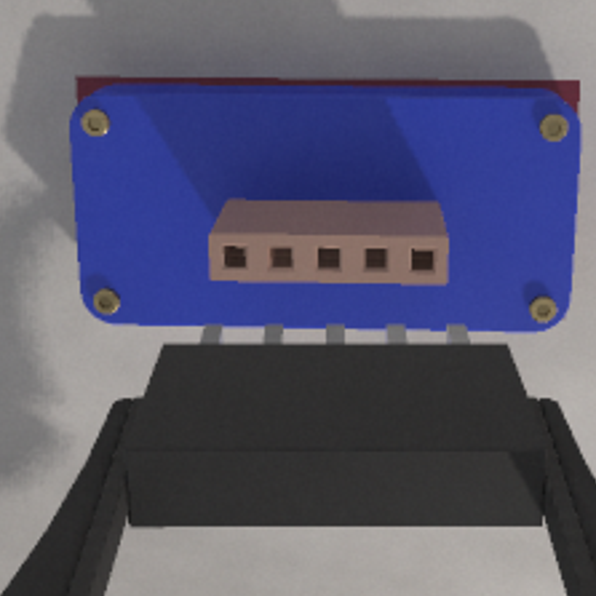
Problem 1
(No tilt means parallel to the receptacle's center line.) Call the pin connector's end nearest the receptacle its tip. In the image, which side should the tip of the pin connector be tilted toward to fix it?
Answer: Right
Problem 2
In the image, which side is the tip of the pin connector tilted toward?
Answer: Left
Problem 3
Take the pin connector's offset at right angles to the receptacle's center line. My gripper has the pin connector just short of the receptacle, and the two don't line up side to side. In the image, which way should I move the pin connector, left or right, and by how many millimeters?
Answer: Left, 2.2 mm
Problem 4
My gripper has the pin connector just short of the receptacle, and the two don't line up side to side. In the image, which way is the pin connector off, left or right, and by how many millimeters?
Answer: Right, 2.2 mm
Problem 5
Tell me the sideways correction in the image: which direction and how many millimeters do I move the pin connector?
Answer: Left, 2.2 mm
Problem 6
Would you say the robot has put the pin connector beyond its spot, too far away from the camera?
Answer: No
